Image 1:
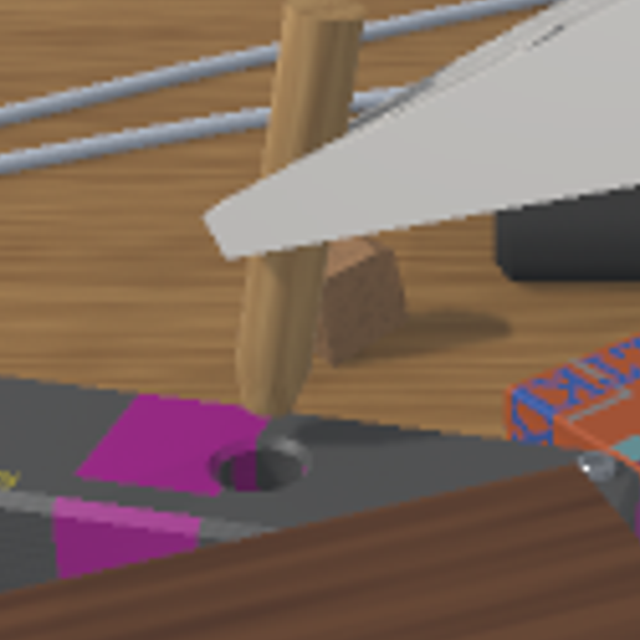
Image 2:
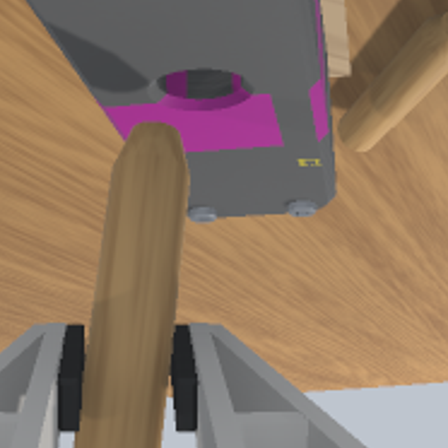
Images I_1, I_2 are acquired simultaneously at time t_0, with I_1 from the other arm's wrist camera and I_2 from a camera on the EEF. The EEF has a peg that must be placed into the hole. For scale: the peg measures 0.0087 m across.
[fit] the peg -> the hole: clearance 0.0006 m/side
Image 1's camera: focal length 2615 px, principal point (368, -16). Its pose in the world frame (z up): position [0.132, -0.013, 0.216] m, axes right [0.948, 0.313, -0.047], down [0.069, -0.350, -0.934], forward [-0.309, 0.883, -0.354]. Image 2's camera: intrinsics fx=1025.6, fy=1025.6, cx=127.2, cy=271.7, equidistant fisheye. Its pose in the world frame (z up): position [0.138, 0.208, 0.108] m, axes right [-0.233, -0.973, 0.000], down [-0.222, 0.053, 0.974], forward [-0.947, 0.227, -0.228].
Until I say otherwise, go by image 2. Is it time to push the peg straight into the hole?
No. Tilt the peg's back end 6 degrees right and 9 degrees to the far side, pivoting on its tip. Move the peg 5.1 mm right and 1.8 mm to the near side. Then push it straight in.
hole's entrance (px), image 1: (259, 463)
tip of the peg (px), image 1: (267, 405)
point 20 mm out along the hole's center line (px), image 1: (248, 305)
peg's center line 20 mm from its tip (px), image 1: (290, 247)
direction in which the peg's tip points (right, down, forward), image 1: [-0.14, 0.93, 0.33]
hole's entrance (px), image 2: (200, 91)
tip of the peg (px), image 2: (155, 133)
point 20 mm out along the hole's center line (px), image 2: (204, 264)
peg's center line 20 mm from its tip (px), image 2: (135, 300)
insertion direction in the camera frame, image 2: [0.00, -0.97, 0.23]
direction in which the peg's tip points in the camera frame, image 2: [0.12, -0.92, 0.37]
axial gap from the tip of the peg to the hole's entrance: 4.4 mm
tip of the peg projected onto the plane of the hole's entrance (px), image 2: (155, 97)
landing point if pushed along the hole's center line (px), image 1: (269, 439)
